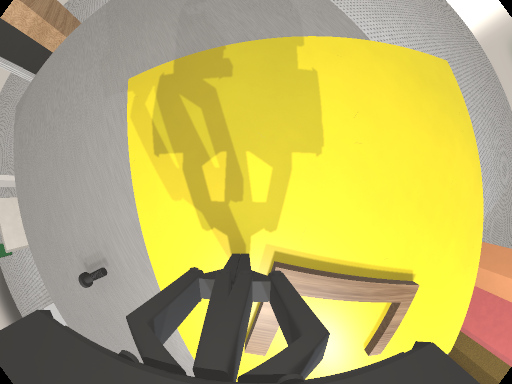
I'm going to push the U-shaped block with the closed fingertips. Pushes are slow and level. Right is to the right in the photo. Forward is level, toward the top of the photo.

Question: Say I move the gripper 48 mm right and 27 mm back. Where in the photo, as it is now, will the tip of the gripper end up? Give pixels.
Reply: [308, 293]

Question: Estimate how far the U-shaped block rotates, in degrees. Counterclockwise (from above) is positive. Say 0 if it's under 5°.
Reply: 0

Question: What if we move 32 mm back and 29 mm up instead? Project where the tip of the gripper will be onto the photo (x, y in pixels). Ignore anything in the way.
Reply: [238, 325]

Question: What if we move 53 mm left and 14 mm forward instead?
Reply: [166, 238]

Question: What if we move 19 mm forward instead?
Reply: [240, 234]

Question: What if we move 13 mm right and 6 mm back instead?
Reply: [259, 269]
